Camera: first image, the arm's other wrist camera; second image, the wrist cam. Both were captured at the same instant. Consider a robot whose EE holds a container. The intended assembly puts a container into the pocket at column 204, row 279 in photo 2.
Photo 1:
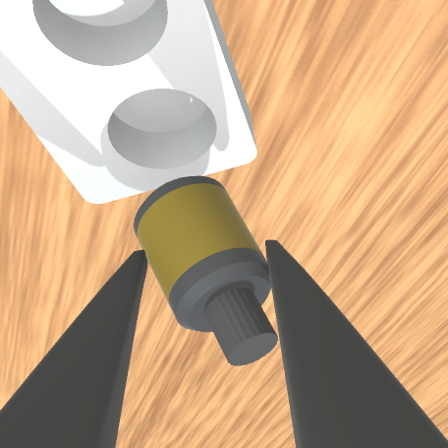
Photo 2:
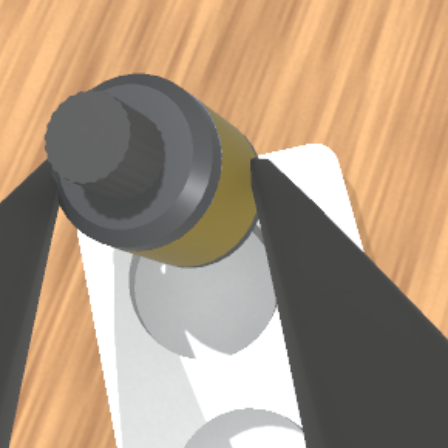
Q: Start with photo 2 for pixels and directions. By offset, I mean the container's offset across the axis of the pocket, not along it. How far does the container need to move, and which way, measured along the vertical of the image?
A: 11.8 mm toward the bottom
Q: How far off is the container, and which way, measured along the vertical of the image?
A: 11.8 mm toward the top
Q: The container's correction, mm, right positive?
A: 0.9 mm
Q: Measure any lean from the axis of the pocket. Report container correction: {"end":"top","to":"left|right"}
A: {"end":"top","to":"right"}
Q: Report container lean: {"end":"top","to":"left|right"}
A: {"end":"top","to":"left"}
